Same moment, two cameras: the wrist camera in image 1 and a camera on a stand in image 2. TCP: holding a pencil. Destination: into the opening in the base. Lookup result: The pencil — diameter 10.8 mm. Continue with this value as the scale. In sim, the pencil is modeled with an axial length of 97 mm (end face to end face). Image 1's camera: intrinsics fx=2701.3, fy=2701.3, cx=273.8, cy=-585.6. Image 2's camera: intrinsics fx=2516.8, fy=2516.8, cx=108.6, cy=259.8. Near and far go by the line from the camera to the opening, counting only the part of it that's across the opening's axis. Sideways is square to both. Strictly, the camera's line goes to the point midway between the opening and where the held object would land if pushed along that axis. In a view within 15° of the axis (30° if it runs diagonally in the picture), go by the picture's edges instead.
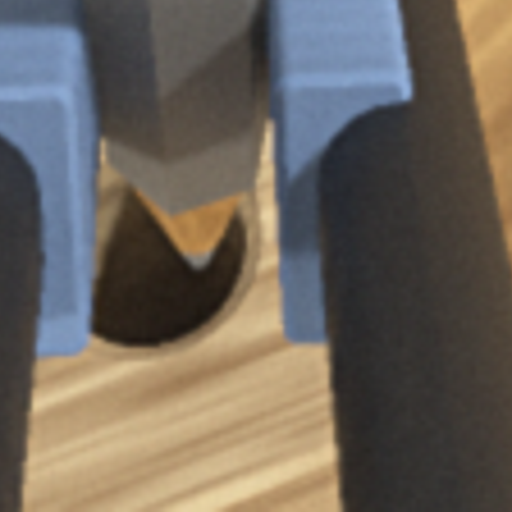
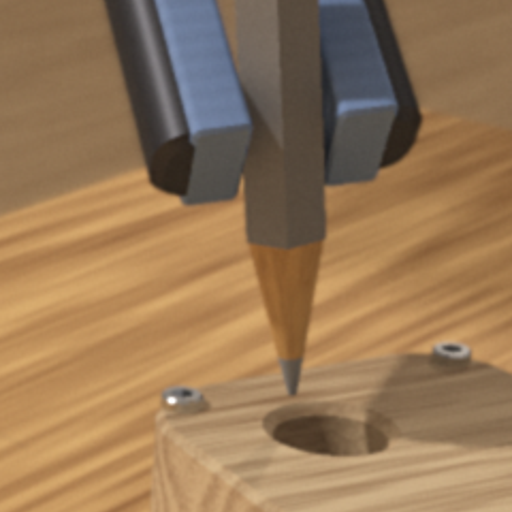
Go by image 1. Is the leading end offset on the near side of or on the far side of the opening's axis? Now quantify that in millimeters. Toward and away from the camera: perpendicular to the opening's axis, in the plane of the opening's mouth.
4 mm to the near side

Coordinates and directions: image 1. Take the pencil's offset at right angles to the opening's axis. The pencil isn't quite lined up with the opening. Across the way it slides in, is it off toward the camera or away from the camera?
toward

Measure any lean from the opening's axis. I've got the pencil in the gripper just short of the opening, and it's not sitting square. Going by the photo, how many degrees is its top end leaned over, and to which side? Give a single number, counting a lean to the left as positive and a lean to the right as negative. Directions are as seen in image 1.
-7°

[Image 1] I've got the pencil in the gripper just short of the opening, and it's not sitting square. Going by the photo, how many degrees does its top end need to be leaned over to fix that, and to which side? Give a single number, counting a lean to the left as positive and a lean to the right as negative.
7°

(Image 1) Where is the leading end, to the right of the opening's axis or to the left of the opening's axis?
right

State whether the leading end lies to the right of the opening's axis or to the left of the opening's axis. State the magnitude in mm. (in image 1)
3 mm right

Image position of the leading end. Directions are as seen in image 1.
x=198, y=260

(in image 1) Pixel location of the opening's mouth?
x=143, y=239

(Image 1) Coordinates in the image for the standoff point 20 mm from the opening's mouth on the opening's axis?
x=91, y=130

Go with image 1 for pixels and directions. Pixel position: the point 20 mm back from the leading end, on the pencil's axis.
x=189, y=139

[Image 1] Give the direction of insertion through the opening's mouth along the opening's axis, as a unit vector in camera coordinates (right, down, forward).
[0.13, 0.59, 0.80]

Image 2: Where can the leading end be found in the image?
x=292, y=393

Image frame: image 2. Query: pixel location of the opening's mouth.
x=331, y=428

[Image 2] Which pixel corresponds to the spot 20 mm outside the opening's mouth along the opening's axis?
x=344, y=271

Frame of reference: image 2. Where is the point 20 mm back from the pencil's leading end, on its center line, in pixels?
x=285, y=239

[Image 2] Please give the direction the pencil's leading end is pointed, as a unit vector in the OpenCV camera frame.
[0.06, 0.92, 0.38]

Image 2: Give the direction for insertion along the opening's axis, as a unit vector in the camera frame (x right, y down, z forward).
[-0.05, 0.94, 0.33]

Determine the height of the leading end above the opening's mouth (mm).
3

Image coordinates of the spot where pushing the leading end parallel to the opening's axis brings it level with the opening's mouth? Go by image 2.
x=290, y=419

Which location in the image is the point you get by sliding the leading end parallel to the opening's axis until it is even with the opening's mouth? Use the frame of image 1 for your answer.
x=206, y=277
